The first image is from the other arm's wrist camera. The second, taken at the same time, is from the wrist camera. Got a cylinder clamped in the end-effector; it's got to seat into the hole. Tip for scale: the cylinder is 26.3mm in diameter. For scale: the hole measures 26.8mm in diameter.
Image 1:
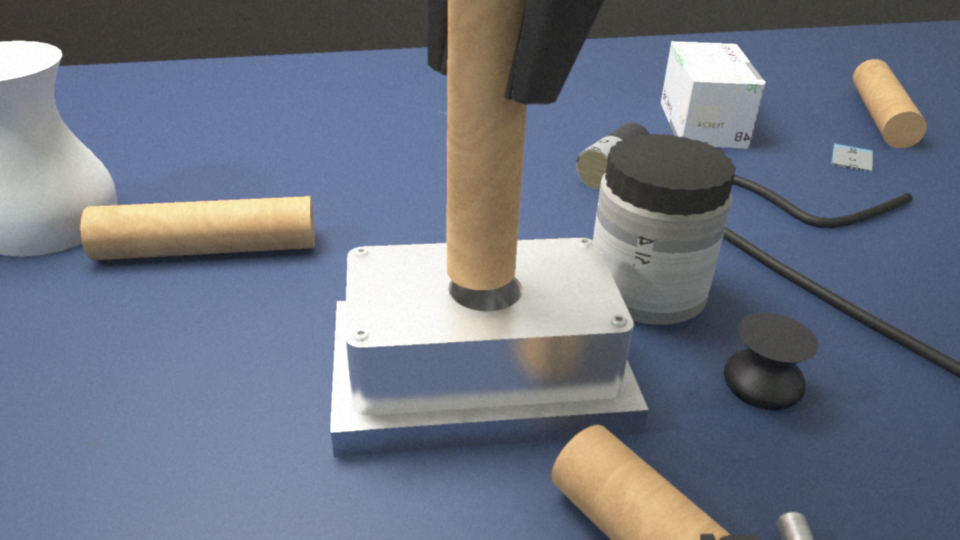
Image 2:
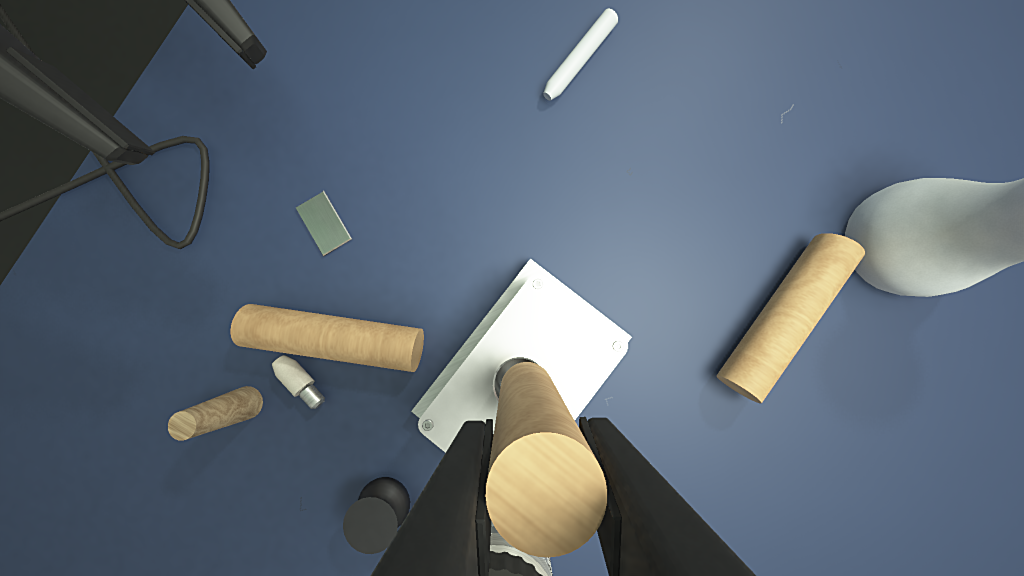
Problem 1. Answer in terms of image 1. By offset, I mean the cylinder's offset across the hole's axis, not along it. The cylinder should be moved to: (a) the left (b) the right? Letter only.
b
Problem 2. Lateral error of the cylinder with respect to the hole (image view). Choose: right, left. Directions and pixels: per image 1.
Left
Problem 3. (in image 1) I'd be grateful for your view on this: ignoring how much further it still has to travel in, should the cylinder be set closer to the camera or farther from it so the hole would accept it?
closer
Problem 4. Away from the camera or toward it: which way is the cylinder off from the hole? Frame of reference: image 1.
away
